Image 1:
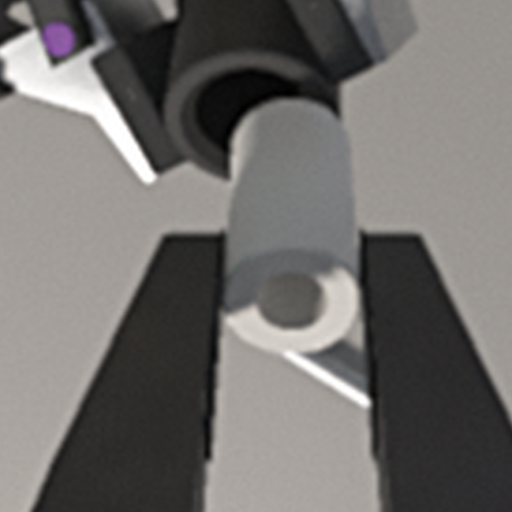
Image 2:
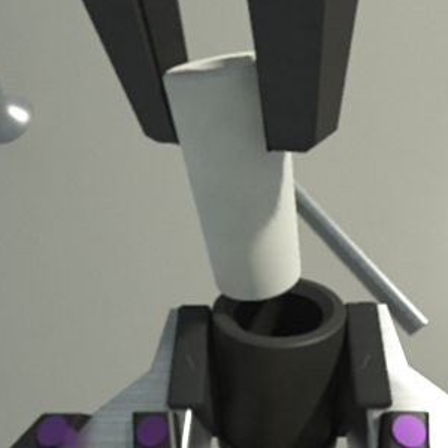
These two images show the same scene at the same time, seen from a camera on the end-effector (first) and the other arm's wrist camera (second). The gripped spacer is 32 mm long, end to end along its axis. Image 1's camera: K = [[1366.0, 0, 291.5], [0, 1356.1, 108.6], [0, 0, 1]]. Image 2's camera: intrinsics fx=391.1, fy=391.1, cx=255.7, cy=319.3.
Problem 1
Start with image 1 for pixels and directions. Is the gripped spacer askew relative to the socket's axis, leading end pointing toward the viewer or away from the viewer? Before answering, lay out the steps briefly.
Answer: Leading end at [291, 150]
30 mm back along its center line: [291, 292]
If it were straight, that would be at [283, 325]
The difference has a component of 31.0 px toward the viewer
At about 6.07 px/mm, that's 31.0 / 6.07 = 5.1 mm
Its back end leans asin(5.1 / 30) = 10° that way, so its leading end points away from the viewer
Answer: Away
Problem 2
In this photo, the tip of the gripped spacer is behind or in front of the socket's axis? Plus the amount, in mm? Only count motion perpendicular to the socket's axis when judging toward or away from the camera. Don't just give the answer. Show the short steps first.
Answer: Image 1: leading end at [291, 150], socket at [252, 122]
Image 2: leading end at [257, 273], socket at [278, 305]
Let g be the gap along the axis, d the offset away from image 1's camera, and s the offset to the right in image 1
s ≈ 5.3 mm
In image 1 it looks 3.2 mm out along the axis: 0.64 g + 0.76 d - 0.02 s = 3.2
In image 2 it looks 5.5 mm out along the axis: 0.86 g + 0.42 d + 0.3 s = 5.5
Solving: g = 4.1 mm, d = 0.9 mm
Answer: 0.9 mm behind
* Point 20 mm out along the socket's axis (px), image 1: [243, 229]
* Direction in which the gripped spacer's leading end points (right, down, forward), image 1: [0.00, -0.50, 0.87]
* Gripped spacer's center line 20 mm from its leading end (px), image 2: [238, 158]
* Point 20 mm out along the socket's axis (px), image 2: [280, 187]
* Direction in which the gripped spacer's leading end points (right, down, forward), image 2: [0.14, 0.76, 0.64]
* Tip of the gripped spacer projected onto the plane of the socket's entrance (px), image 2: [257, 294]
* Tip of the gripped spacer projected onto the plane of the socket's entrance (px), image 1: [292, 130]
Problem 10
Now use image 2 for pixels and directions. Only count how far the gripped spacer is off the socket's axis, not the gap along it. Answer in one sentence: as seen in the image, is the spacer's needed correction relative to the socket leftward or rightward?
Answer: Its needed correction is rightward.
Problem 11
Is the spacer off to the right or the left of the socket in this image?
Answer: The left
